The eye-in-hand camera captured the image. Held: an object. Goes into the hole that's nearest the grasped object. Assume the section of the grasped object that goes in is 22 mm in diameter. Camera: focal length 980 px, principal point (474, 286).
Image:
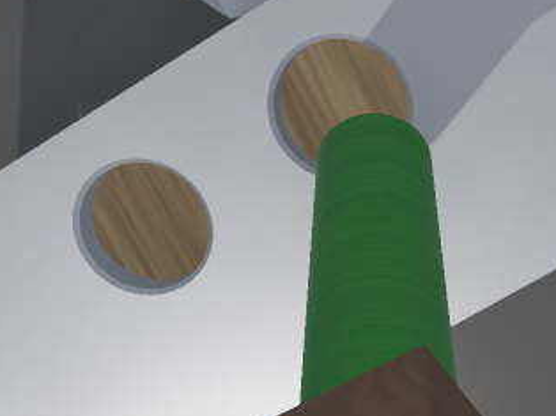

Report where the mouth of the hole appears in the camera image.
(340, 108)
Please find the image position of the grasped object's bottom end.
(374, 164)
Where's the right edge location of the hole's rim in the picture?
(407, 108)
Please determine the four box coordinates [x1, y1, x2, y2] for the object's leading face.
[316, 113, 431, 212]
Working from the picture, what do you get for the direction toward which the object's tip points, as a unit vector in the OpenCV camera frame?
[-0.09, -0.61, 0.79]
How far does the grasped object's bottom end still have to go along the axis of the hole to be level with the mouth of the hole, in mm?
Can't tell exactly when looking along the axis: probably 1 to 23 mm. A look from the side would help.
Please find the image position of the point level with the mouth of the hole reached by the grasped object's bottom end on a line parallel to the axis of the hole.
(382, 152)
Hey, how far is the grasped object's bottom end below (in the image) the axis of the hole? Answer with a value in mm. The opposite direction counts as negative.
+8.9
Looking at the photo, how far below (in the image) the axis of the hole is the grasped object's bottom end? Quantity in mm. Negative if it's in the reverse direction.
+8.9
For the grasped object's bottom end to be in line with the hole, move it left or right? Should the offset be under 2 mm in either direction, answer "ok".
left
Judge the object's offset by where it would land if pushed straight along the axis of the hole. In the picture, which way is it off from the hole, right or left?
right
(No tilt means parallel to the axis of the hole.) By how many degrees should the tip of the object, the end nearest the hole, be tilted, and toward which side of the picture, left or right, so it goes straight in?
6° to the right
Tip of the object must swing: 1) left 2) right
2
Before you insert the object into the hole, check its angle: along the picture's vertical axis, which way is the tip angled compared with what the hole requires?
Up
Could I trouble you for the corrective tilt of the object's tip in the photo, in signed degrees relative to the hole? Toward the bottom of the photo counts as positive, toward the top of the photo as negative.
+20°
